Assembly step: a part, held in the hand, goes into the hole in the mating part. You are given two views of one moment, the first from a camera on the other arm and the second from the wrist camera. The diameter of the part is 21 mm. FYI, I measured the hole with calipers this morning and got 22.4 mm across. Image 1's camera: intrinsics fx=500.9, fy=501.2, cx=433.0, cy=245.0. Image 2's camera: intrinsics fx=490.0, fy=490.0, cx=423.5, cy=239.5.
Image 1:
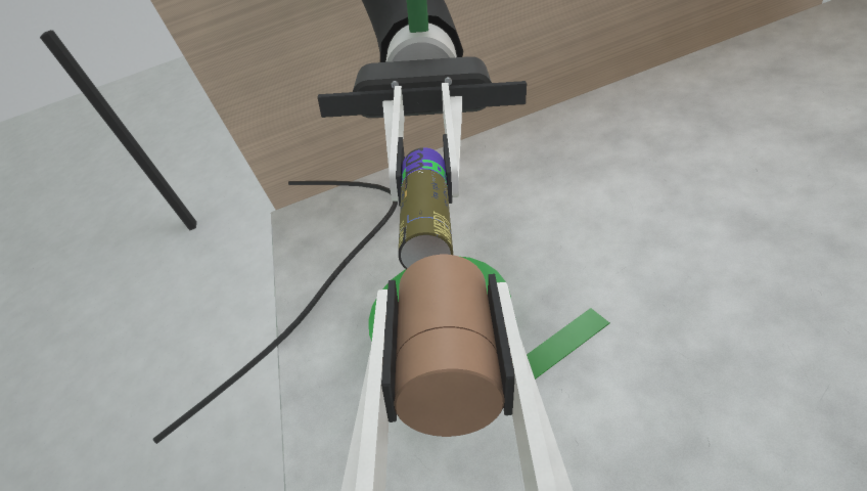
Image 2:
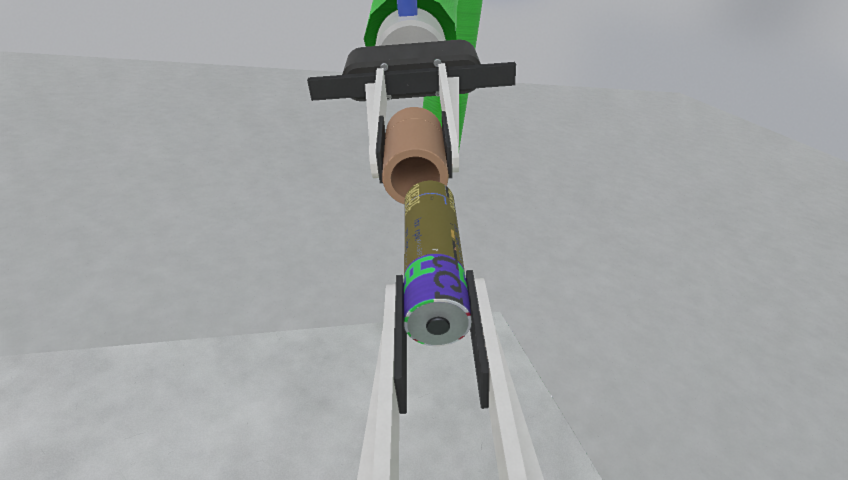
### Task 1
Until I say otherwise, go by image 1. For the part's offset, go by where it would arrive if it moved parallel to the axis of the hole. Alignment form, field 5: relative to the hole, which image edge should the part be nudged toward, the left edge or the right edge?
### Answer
Right edge
